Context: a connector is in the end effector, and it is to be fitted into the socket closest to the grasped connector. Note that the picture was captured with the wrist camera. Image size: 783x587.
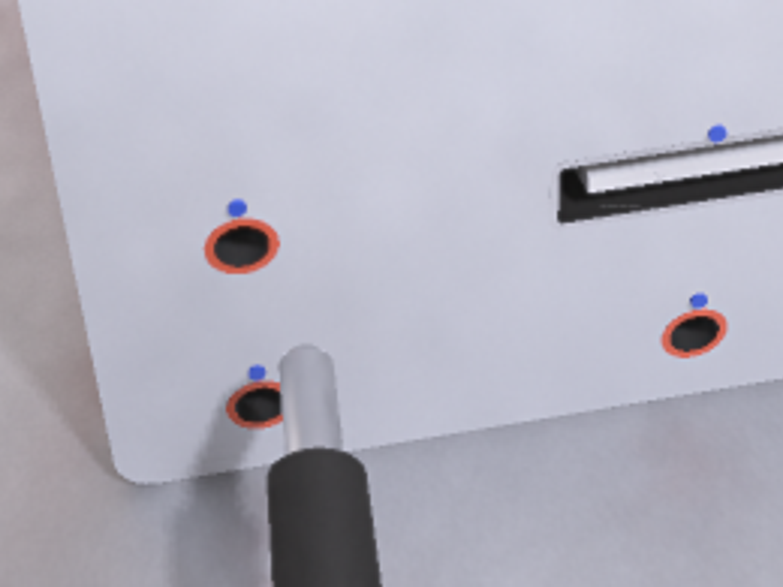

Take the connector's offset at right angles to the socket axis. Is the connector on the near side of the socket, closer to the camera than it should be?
No

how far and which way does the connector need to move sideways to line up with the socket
4.6 mm left

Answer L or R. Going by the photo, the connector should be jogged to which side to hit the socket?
L

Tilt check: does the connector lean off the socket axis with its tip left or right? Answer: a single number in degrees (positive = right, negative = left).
5
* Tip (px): [305, 357]
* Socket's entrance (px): [241, 246]
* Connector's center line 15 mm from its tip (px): [321, 529]
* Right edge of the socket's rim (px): [269, 241]
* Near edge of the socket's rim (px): [238, 226]
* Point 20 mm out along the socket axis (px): [270, 446]
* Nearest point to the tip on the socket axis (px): [252, 322]
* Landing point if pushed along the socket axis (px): [291, 280]
